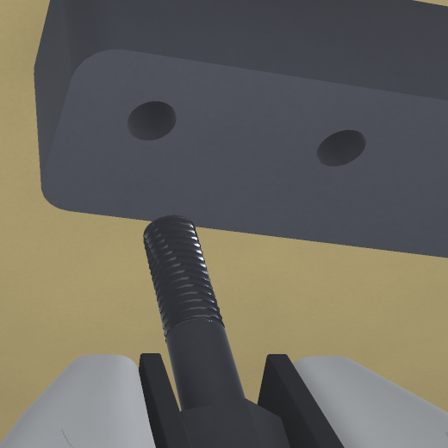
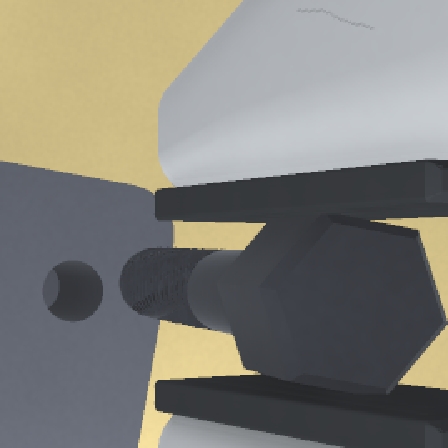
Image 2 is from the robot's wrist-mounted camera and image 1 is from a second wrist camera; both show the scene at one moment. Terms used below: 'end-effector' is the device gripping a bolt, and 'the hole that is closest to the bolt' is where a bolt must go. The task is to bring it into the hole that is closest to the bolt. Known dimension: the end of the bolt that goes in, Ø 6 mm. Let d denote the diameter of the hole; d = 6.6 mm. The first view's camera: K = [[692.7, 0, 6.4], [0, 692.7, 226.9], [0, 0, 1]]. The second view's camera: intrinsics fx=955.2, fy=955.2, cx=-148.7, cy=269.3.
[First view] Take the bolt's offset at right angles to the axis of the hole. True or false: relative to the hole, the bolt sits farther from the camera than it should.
False
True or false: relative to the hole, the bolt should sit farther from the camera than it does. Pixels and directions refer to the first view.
True
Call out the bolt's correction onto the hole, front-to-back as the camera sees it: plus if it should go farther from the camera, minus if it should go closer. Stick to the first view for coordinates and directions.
+1 mm
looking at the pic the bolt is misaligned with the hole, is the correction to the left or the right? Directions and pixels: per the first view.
to the right
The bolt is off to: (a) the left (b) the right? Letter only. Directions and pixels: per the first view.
a
